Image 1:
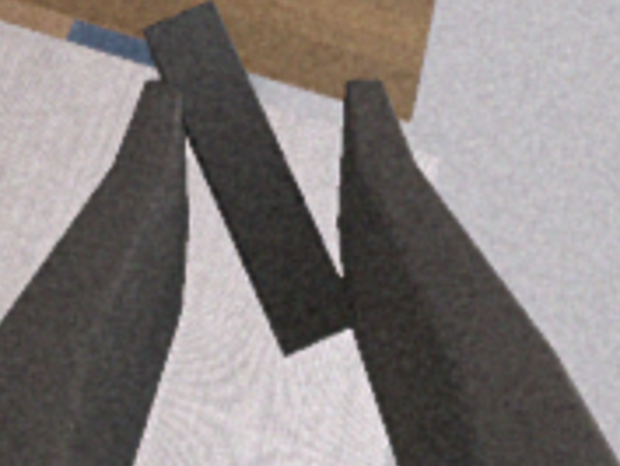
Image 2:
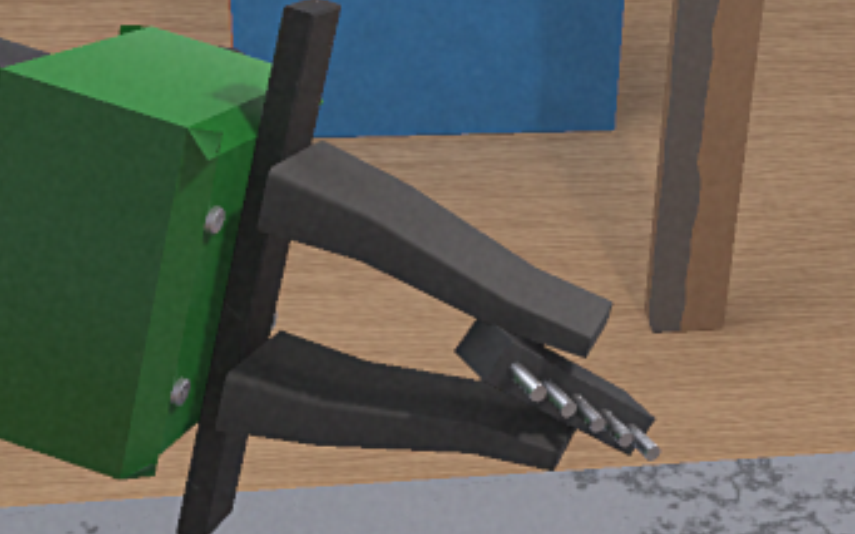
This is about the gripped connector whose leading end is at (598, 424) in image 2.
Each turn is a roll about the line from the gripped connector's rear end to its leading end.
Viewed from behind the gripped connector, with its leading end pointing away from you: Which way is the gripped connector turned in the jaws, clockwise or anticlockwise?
Anticlockwise
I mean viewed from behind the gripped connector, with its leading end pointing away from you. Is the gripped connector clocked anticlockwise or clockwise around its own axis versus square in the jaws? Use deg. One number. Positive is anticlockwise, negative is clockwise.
23.9
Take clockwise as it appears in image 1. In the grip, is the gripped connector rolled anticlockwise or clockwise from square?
Anticlockwise
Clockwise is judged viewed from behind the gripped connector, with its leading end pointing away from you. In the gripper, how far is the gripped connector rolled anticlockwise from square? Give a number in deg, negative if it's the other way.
23.9
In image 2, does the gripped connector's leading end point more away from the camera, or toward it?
Toward
